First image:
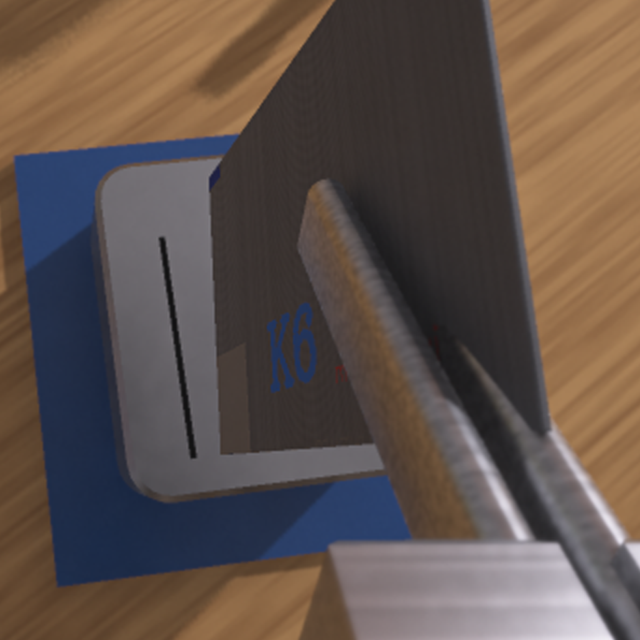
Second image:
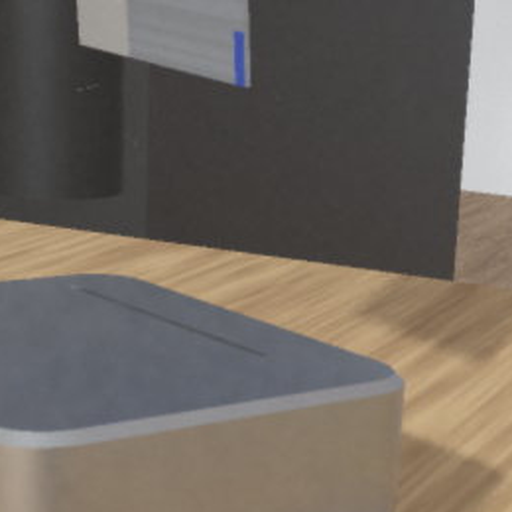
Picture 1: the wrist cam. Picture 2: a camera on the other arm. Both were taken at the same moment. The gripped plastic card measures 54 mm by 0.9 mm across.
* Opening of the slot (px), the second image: (161, 318)
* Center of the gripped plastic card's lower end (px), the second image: (159, 64)
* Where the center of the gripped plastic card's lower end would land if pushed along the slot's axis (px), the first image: (184, 342)
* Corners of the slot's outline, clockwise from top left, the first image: (159, 240), (165, 239), (196, 455), (189, 456)
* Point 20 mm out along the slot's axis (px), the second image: (164, 196)
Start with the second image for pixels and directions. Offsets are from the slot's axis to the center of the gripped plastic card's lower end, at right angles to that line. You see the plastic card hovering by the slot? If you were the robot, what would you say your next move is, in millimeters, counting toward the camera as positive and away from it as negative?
-1.1 mm
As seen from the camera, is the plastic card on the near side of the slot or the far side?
near
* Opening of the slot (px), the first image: (177, 344)
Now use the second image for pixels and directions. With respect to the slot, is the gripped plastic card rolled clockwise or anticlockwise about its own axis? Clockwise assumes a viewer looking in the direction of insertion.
Clockwise
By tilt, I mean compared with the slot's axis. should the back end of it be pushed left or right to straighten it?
right
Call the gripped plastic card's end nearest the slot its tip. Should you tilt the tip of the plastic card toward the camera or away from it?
toward
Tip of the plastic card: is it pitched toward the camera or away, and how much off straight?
Away, 3°
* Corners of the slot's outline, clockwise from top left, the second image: (69, 286), (77, 285), (266, 354), (257, 355)
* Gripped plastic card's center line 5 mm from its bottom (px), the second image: (157, 31)
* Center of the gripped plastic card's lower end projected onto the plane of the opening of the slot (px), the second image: (152, 319)
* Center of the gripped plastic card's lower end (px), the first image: (216, 310)
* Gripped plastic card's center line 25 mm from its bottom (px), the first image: (259, 278)
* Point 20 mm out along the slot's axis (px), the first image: (190, 330)
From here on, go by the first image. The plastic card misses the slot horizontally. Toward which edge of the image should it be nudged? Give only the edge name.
left
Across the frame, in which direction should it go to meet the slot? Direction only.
left
